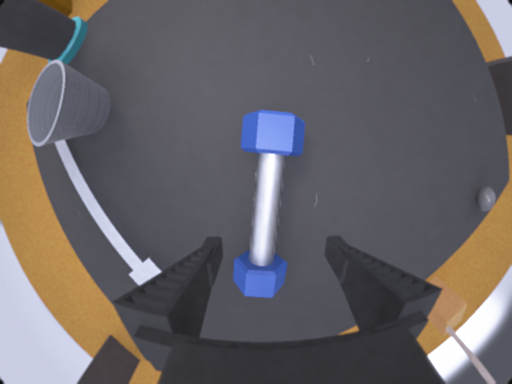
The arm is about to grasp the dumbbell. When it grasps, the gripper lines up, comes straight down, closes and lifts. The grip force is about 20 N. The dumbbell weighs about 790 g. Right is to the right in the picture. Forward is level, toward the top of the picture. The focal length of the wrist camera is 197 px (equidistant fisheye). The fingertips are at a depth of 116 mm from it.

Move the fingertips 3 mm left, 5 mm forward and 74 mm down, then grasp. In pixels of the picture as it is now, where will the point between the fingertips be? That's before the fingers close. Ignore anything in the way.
(265, 206)

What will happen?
It's held firmly, and lifts cleanly.

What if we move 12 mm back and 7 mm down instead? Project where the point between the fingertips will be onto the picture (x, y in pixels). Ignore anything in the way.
(273, 258)

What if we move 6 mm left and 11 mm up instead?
(265, 256)
